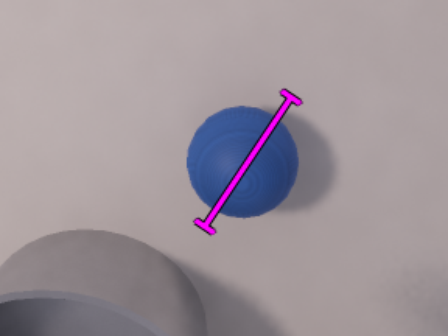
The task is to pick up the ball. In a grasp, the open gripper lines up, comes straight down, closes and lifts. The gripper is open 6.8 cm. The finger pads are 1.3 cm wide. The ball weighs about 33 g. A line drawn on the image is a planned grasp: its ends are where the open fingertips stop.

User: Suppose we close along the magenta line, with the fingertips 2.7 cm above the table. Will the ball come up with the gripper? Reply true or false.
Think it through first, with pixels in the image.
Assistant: Open fingertips: (204, 226) and (291, 97)
Way in: clear.
The fingers overlap it by 2.0 cm from their tips.
Width at the pads: 4.6 cm
Once gripped, the pads press on it about 10° from head-on.
Weight: about 33 g
Center of mass: (242, 162), 0.1 cm horizontally from the middle of where it's gripped
The pads can hold that.
Answer: true
